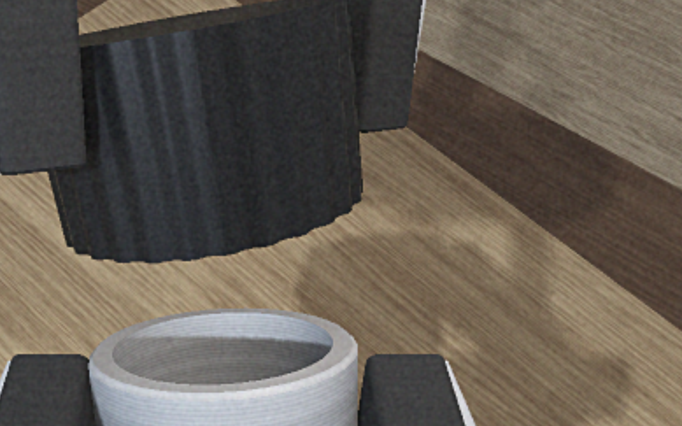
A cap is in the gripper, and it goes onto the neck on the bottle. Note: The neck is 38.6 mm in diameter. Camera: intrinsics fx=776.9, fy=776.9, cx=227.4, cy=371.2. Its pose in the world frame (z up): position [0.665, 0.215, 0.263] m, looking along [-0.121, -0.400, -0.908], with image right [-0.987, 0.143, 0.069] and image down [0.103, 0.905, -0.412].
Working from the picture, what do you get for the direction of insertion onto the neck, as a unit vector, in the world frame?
[0.00, 0.71, -0.70]

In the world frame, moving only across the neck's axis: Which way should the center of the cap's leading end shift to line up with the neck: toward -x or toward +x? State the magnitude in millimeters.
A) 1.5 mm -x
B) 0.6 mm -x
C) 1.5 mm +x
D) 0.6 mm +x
C

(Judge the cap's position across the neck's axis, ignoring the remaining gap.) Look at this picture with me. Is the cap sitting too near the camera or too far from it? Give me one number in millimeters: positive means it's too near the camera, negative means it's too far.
-14.4 mm

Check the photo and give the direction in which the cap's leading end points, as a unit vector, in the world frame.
[-0.11, 0.64, -0.76]

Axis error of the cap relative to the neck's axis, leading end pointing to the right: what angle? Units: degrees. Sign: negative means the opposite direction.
6

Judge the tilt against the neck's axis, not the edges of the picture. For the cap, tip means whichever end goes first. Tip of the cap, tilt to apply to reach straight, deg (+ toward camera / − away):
6°

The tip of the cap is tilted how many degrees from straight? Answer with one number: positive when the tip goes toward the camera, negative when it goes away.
-6°
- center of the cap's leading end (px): (212, 209)
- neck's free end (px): (222, 344)
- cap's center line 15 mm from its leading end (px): (195, 108)
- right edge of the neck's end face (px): (350, 336)
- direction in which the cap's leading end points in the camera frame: [0.15, 0.88, 0.45]
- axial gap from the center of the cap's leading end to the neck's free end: 17.0 mm
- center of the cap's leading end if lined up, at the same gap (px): (215, 225)
